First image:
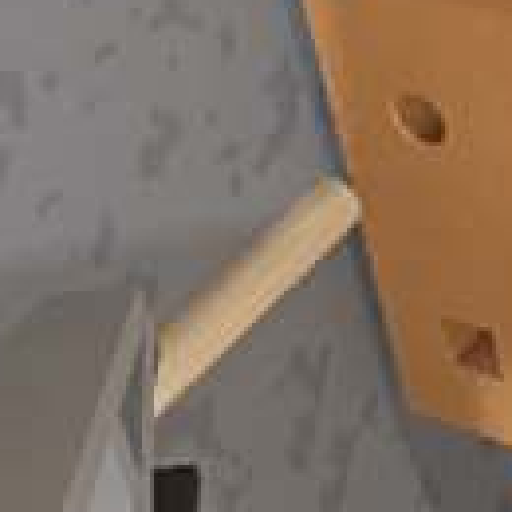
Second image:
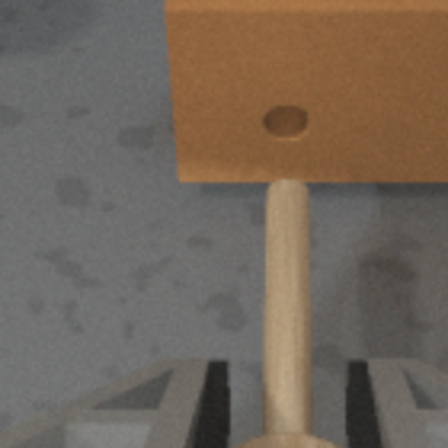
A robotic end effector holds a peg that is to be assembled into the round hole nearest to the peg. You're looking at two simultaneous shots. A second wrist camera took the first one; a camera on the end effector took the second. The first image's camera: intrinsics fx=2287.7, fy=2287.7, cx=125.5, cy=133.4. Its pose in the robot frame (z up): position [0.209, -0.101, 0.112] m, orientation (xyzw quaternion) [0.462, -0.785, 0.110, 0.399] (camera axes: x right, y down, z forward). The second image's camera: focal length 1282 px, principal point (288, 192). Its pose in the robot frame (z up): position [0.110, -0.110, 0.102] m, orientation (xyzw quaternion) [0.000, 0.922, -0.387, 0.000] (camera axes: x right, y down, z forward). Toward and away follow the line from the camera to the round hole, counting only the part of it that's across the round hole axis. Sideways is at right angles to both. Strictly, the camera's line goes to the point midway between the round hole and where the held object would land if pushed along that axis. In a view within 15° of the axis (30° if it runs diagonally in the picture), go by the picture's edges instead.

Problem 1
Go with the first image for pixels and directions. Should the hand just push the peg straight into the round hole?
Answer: Yes. It's lined up and straight, so push it straight in.
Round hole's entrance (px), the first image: (417, 120)
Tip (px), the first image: (337, 200)
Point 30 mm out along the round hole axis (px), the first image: (178, 351)
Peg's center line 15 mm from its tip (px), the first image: (215, 317)
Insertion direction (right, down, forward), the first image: [0.64, -0.55, 0.54]
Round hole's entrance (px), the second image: (286, 123)
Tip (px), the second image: (288, 194)
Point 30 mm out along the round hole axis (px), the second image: (286, 344)
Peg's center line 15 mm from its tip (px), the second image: (288, 308)
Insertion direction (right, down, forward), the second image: [0.00, -0.70, 0.71]
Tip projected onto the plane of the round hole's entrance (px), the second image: (288, 122)
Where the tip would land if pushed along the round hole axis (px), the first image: (419, 121)
